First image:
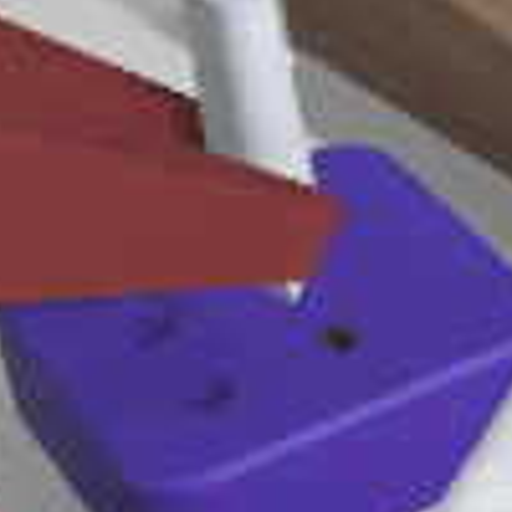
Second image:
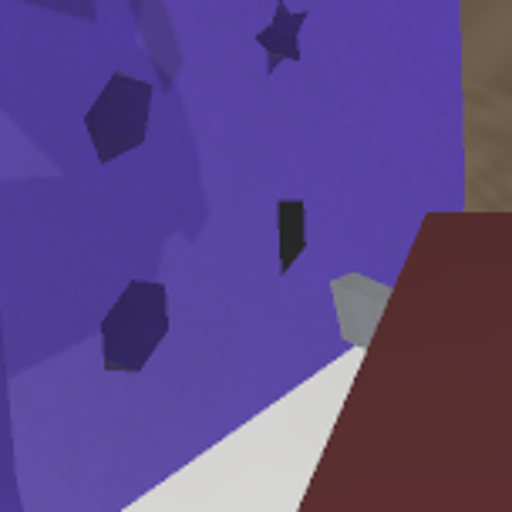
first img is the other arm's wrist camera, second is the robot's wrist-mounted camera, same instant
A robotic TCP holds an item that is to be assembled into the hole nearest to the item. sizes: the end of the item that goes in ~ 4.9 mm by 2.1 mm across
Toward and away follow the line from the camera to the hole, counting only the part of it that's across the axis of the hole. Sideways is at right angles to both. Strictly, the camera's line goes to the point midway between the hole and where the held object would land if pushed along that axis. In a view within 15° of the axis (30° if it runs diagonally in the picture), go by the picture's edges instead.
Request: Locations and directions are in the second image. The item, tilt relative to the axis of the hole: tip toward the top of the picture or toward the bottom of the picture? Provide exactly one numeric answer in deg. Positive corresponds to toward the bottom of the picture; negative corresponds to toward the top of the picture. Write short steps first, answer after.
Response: Tip at [346, 300]
10 mm back along its center line: [469, 353]
If it were straight, that would be at [471, 345]
The difference has a component of 8.9 px toward the bottom of the picture
At about 16.89 px/mm, that's 8.9 / 16.89 = 0.5 mm
Its rear end leans asin(0.5 / 10) = 3° that way, so its tip points toward the top of the picture
So: -3
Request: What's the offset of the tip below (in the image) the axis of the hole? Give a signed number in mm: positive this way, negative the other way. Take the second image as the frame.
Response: 3.0
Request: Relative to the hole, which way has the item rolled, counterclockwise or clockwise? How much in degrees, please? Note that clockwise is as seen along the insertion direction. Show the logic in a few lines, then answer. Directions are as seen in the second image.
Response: Across its tip, its midline runs from [335, 310] to [356, 289]
Matched to the hole, that would run from [335, 306] to [356, 293]
So it's rolled about 14° counterclockwise
So: Counterclockwise, 14°
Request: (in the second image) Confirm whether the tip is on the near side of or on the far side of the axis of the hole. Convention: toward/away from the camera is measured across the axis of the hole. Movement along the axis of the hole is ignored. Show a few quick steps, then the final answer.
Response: The second image: tip at [346, 300], hole at [292, 230]
The first image: tip at [284, 289], hole at [341, 338]
Let g be the gap along the axis, d the offset away from the second image's camera, and s the offset downward in the second image
s ≈ 3.0 mm
In the second image it looks 4.7 mm out along the axis: 0.8 g + 0.6 d - 0.01 s = 4.7
In the first image it looks -4.7 mm across the axis (right is positive): 0.96 d - 0.27 s = -4.7
Solving: g = 9.0 mm, d = -4.1 mm
So: Near side
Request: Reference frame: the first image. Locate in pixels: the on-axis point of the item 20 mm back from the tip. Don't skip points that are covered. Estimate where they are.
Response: [254, 134]
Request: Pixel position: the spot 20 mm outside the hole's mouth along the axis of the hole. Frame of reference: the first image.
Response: [314, 183]
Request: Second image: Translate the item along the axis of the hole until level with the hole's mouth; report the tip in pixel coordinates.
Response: [243, 263]
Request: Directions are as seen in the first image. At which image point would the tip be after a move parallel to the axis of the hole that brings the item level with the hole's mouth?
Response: [297, 357]
